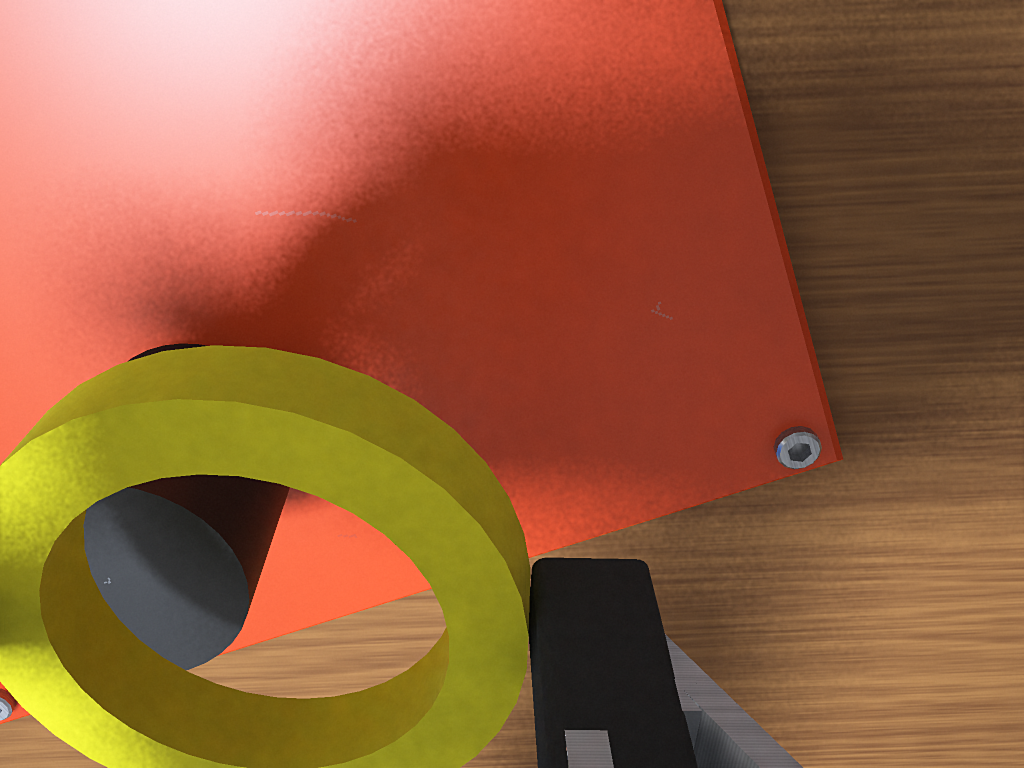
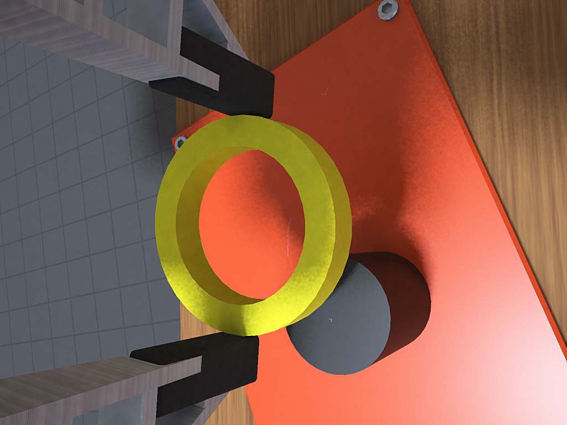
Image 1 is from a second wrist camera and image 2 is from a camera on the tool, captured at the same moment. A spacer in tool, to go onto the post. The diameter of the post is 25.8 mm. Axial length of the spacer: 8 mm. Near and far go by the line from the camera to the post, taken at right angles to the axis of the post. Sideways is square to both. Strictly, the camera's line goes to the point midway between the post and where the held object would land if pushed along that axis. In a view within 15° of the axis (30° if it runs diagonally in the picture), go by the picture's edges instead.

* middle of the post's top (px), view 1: [121, 586]
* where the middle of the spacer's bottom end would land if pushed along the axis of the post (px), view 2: [285, 225]
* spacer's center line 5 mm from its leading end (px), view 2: [243, 225]

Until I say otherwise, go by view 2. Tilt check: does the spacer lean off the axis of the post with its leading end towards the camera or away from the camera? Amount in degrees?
away, 1°
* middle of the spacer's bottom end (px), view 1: [272, 571]
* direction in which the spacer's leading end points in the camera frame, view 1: [0.04, -0.51, 0.86]
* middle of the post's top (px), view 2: [333, 314]
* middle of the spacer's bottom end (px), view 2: [256, 224]
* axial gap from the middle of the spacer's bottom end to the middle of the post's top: 12 mm

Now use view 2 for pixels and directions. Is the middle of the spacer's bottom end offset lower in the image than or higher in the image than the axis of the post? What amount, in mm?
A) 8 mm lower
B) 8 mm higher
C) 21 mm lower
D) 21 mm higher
D

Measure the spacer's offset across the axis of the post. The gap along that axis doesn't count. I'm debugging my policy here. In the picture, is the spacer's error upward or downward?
Upward

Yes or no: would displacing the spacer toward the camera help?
Yes
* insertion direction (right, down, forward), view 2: [0.53, 0.04, 0.85]
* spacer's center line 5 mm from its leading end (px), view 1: [256, 613]
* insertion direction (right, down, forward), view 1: [-0.01, -0.50, 0.87]
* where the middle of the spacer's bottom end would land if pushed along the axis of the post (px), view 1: [298, 488]

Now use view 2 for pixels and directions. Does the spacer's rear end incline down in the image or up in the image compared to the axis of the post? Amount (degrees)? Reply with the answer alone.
down, 3°
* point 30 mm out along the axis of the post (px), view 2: [253, 338]

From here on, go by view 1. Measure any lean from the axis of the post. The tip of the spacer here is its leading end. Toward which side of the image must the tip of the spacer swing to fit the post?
Left

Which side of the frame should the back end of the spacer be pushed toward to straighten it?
Right
